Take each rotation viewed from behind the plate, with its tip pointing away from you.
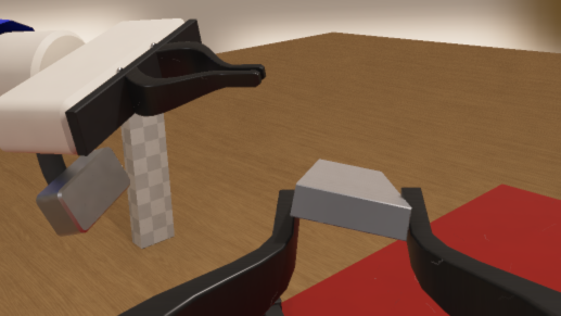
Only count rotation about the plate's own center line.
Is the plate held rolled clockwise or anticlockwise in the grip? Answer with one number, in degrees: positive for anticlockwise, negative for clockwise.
-13

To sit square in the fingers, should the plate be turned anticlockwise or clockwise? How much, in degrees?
anticlockwise, 13°

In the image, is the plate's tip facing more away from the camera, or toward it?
away
